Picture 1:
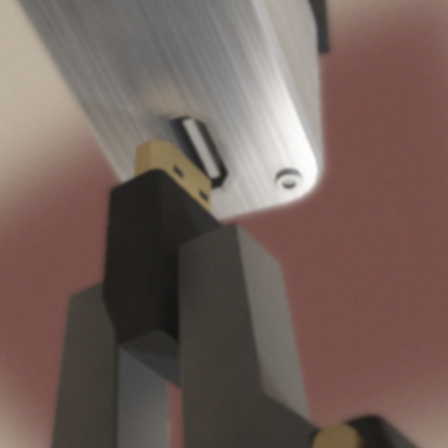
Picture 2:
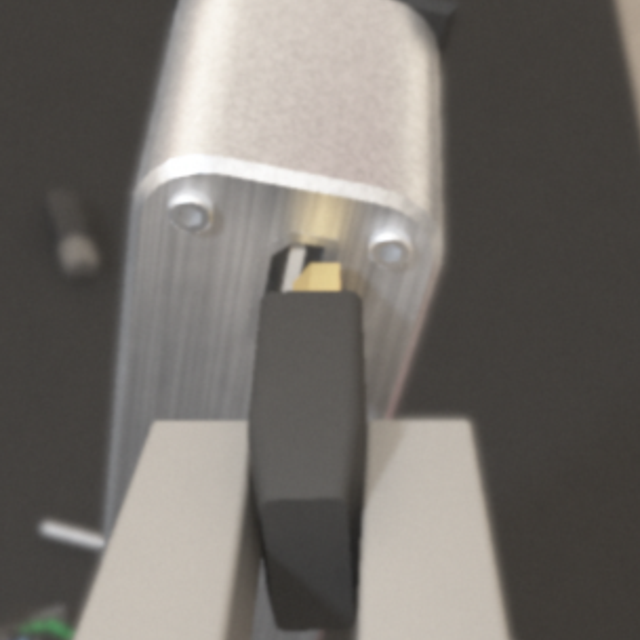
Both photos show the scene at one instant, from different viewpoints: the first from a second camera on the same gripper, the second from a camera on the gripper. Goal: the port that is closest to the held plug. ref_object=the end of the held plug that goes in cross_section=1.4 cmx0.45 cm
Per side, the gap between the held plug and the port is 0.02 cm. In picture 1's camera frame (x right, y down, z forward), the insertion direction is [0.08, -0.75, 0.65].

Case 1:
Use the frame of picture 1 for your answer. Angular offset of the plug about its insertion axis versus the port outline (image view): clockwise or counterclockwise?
counterclockwise
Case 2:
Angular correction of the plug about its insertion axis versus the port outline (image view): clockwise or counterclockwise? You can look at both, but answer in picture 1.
clockwise
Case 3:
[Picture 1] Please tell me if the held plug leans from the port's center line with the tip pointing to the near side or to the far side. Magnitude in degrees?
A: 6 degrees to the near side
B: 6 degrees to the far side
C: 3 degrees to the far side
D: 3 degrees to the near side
A
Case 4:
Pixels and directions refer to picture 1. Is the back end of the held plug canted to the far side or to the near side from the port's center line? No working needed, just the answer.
Far side
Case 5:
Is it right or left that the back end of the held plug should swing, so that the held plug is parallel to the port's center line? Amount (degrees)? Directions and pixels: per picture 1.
3 degrees left
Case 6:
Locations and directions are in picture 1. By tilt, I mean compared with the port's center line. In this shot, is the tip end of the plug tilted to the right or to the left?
It's tilted to the left.
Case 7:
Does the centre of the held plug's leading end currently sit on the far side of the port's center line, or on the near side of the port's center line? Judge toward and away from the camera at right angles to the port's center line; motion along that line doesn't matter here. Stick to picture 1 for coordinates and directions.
Far side
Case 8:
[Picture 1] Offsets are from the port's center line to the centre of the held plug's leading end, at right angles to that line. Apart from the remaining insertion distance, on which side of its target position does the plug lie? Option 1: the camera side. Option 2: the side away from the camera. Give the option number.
2
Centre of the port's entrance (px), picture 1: [201, 152]
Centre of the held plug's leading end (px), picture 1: [178, 167]
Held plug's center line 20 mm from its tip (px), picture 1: [176, 281]
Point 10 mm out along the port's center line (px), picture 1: [198, 200]
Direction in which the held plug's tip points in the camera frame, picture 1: [0.03, -0.82, 0.57]
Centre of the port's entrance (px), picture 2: [288, 298]
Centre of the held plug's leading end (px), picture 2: [319, 322]
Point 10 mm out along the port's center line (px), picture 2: [281, 370]
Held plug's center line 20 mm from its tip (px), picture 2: [314, 460]
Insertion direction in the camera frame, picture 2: [-0.02, -0.75, 0.66]
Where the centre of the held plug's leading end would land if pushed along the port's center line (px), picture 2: [320, 306]
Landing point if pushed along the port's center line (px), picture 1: [179, 156]
